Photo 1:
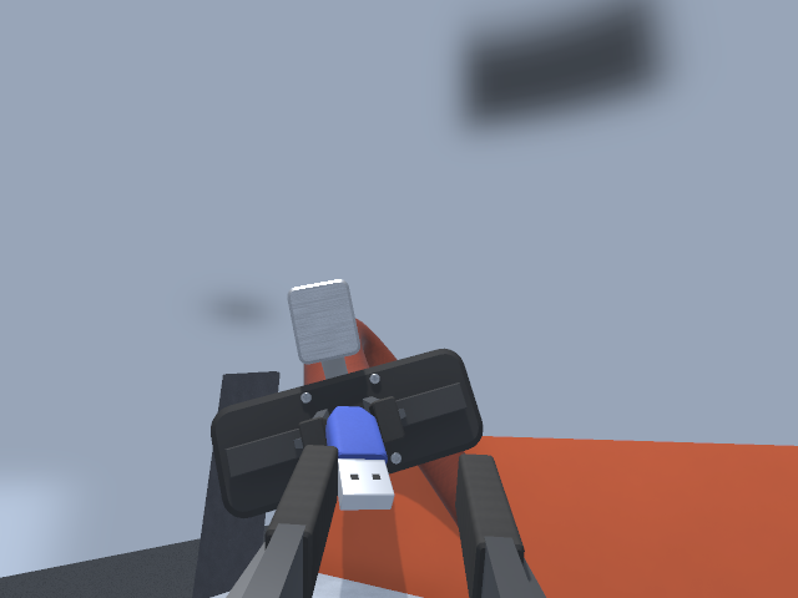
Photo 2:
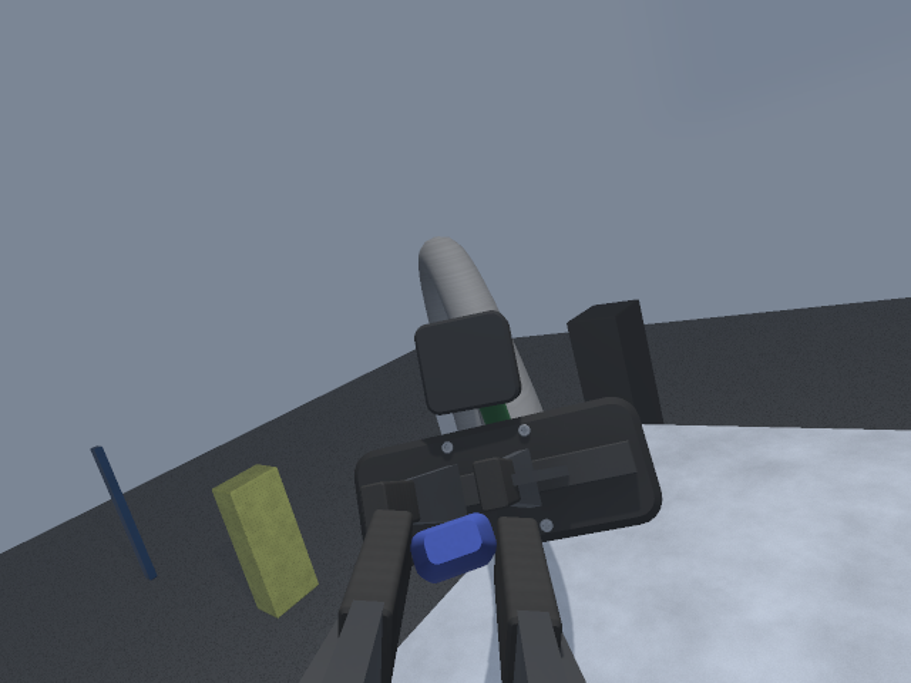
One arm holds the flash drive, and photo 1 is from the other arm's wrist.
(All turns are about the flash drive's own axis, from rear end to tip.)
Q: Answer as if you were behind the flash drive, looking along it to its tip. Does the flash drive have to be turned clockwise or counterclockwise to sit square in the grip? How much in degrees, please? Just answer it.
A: 21° clockwise
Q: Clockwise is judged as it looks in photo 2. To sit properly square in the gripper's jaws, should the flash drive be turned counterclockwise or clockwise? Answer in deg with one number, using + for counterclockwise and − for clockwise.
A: -21
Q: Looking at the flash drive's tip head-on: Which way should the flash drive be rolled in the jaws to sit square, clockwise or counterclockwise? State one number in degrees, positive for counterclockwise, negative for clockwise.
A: 21
